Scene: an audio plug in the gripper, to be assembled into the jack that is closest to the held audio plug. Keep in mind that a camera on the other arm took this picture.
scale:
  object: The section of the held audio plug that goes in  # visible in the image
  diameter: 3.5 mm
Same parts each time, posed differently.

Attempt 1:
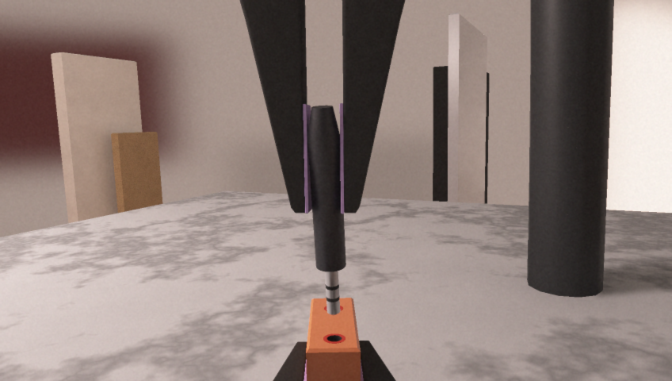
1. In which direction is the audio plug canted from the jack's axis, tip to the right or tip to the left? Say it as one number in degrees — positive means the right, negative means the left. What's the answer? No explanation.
+2
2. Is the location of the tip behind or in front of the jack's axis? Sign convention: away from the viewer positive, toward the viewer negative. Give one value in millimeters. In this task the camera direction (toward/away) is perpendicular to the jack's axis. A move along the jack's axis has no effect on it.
-1.5

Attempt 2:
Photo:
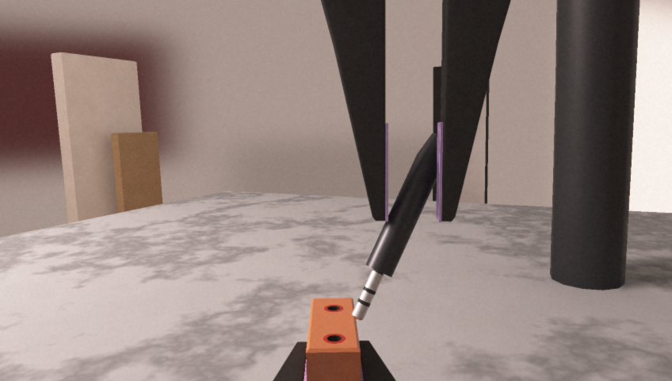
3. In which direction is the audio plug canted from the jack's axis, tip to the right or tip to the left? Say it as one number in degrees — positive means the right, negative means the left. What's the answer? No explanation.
-26
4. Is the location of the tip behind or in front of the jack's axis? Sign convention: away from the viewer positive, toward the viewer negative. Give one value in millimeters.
-0.4

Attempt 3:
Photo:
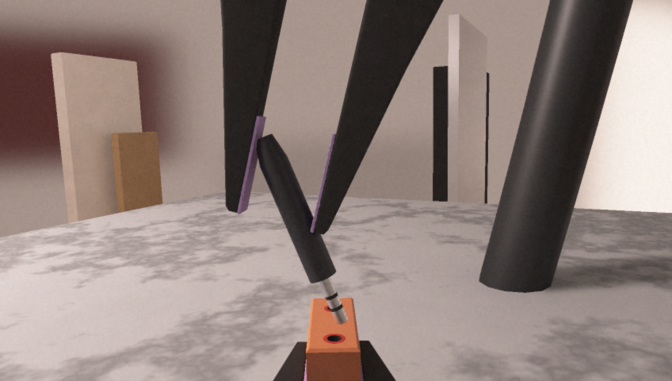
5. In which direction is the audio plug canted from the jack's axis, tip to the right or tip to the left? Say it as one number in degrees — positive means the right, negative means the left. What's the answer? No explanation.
+22
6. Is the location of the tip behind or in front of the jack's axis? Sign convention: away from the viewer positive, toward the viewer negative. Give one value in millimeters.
+1.7

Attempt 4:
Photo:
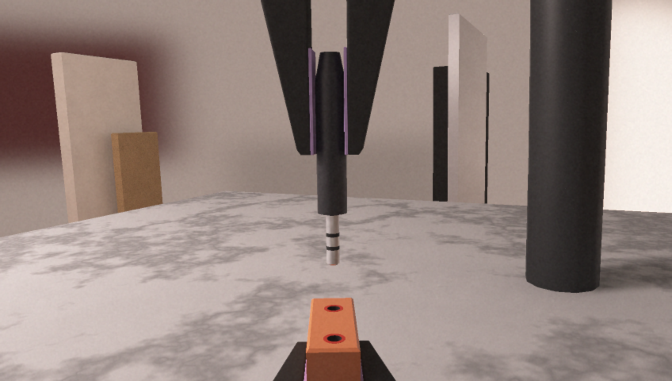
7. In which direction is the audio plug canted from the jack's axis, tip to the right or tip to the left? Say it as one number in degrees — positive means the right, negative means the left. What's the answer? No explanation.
0
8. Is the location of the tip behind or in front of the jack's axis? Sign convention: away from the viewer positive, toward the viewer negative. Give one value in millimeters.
0.0

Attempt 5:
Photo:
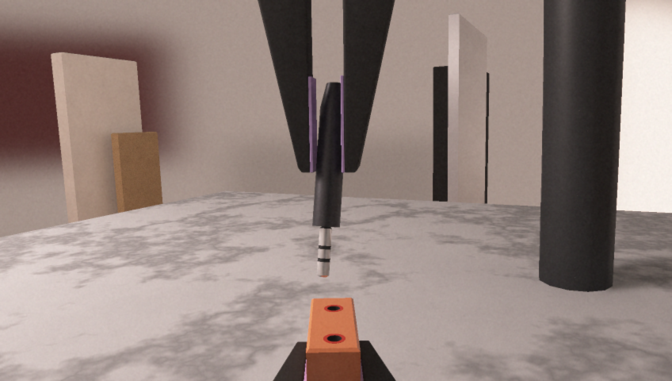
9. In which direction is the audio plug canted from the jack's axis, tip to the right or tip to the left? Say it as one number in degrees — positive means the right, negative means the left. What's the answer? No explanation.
-5
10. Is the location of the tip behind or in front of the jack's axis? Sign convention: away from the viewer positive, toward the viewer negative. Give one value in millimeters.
+5.8

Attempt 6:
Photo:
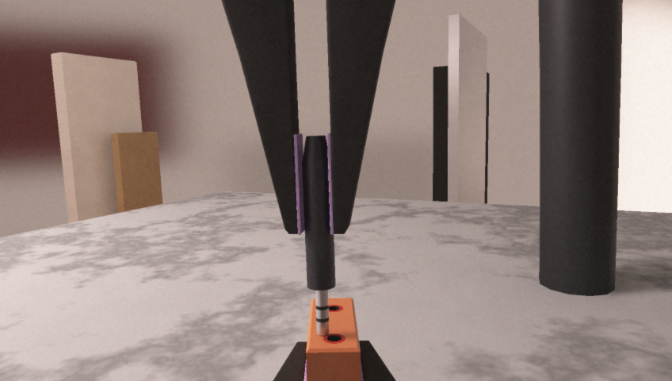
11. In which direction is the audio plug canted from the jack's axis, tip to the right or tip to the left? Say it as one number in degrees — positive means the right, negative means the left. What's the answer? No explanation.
+1
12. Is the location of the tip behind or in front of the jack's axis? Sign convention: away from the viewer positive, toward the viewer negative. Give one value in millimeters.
+2.3

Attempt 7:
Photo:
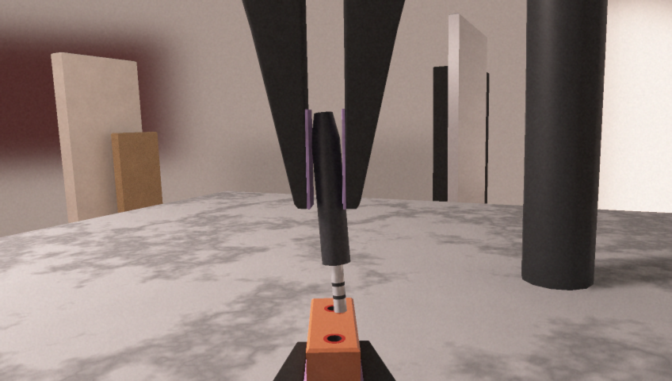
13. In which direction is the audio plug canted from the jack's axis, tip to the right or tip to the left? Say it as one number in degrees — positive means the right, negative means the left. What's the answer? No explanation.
+4
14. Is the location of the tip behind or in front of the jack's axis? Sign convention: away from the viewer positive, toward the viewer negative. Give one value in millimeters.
+2.2

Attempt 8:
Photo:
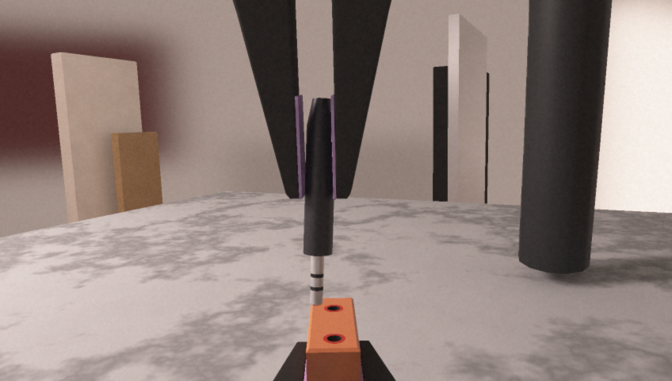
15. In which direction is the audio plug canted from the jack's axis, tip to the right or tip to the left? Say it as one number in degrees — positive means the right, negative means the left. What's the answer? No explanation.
-3
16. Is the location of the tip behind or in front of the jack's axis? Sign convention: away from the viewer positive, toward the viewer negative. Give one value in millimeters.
-0.2
